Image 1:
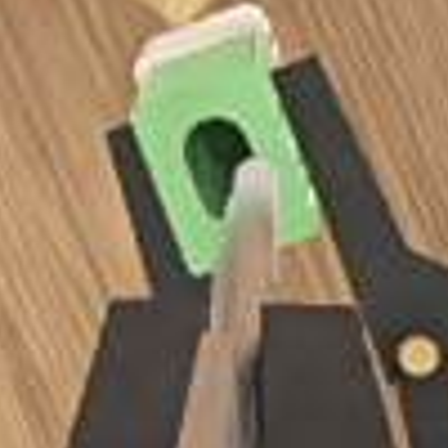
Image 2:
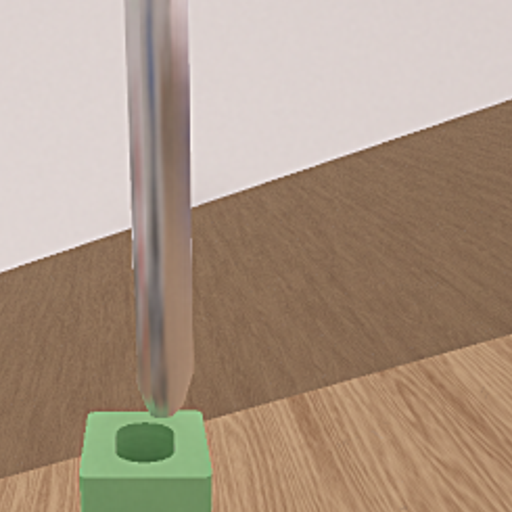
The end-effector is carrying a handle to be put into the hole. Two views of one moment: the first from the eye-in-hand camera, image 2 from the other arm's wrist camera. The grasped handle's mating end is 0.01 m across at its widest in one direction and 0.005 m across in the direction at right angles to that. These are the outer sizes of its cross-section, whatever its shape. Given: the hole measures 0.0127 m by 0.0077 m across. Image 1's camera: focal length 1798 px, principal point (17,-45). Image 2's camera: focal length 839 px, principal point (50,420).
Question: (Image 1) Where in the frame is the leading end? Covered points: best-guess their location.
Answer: (257,198)
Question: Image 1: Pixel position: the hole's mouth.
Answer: (224,170)
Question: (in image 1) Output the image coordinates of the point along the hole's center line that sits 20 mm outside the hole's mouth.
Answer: (222,205)
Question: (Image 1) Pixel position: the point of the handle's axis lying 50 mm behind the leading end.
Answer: (244,298)
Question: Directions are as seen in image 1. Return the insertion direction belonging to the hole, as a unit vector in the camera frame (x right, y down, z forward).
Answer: [0.12, -0.06, 0.99]
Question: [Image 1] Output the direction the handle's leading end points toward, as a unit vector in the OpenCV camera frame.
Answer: [0.15, -0.03, 0.99]
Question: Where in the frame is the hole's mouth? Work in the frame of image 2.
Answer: (144,441)
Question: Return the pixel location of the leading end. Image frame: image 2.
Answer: (166,409)
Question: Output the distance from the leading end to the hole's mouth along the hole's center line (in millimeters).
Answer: 6 mm
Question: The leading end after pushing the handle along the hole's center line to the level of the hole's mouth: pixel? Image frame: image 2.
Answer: (166,451)
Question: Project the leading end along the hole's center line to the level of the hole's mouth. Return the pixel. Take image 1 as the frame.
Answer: (256,188)
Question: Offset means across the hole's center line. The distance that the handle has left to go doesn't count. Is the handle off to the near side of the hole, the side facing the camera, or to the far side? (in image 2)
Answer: near
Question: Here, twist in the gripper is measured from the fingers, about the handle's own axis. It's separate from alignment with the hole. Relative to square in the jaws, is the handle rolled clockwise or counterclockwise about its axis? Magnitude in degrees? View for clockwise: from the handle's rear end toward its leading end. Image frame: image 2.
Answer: 0 degrees
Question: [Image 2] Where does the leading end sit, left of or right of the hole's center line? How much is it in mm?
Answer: right, 3 mm
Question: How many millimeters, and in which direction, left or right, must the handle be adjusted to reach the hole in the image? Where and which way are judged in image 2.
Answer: 3 mm, left
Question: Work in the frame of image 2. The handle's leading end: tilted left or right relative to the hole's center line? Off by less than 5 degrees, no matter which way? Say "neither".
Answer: neither
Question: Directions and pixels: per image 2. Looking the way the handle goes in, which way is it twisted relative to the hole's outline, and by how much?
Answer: Clockwise, 21°
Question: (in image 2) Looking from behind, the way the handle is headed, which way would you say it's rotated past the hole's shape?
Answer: Clockwise.
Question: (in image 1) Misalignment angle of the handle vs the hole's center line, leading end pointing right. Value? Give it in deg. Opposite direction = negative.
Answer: 2
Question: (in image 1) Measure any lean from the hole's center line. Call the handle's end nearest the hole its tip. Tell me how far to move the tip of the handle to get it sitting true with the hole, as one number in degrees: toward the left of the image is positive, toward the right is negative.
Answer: 2°
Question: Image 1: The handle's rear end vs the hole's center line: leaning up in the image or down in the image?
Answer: up
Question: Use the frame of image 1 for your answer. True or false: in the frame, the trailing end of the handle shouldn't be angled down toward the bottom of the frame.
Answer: False
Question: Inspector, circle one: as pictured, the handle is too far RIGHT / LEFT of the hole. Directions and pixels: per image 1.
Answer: Right
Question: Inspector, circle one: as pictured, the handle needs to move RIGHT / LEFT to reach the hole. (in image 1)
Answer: Left
